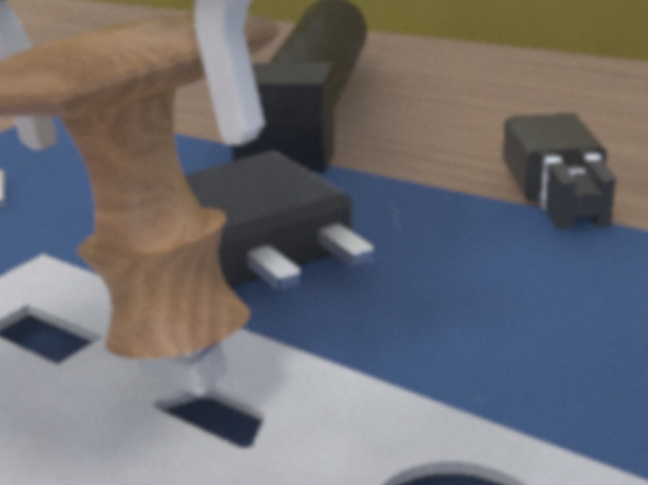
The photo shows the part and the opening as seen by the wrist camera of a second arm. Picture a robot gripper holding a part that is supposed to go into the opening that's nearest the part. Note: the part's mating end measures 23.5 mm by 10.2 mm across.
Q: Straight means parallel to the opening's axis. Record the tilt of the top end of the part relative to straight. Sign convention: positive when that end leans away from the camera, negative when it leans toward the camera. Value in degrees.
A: 11°
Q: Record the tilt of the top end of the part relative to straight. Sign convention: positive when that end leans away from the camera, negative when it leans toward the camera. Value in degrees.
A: 11°
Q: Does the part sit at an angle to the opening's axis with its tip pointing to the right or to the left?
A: right
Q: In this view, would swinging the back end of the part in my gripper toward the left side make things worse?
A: Yes
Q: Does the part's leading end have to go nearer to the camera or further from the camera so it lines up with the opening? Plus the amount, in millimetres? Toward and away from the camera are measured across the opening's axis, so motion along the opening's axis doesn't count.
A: nearer, 1 mm
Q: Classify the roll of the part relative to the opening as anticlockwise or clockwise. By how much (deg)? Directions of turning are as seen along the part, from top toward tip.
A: clockwise, 13°
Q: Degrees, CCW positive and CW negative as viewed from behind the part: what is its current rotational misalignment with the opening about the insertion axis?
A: -13°
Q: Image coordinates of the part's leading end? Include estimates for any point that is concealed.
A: (188, 372)
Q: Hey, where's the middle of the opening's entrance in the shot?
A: (216, 411)
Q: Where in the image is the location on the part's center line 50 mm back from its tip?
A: (123, 130)
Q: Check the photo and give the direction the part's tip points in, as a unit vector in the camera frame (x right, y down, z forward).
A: [0.23, 0.93, 0.28]
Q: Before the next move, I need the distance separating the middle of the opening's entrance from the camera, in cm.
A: 20.7 cm
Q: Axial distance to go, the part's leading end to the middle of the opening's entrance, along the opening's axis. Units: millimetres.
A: 10 mm
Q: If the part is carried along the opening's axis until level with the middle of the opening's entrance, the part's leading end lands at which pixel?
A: (193, 412)
